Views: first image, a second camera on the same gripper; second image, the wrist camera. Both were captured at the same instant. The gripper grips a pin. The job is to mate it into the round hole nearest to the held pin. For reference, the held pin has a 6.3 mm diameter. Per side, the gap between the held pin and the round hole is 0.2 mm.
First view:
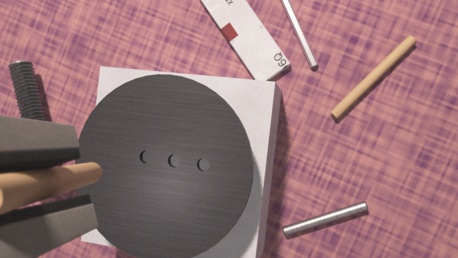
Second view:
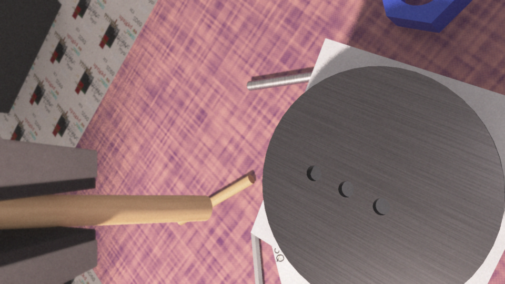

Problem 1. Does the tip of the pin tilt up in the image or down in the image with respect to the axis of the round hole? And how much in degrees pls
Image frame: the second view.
down, 6 degrees

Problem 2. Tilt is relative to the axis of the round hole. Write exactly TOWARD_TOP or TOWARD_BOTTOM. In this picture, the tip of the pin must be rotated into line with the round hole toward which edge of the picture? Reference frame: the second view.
TOWARD_TOP

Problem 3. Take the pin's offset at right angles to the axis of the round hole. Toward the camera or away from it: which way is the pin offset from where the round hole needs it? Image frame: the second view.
Away

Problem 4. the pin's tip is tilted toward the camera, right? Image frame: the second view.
yes
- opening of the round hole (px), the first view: (174,160)
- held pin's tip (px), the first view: (91,172)
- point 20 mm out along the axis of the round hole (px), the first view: (159,163)
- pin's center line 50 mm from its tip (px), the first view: (23,188)
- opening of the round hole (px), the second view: (346,189)
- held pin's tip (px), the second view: (204,208)
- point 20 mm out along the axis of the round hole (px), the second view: (326,192)
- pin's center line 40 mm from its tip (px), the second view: (36,211)
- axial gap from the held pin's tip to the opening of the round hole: 88 mm
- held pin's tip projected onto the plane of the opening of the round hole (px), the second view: (336,189)
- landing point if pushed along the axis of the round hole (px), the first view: (181,158)

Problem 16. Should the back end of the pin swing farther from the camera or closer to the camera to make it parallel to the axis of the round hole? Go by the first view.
farther

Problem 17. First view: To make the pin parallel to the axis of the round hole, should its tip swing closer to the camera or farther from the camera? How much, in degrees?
closer, 16 degrees

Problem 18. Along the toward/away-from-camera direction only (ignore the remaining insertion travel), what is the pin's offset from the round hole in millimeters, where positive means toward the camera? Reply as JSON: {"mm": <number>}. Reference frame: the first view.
{"mm": 4}

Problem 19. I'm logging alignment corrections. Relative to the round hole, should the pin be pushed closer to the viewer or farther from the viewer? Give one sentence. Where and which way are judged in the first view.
It should be pushed farther from the viewer.
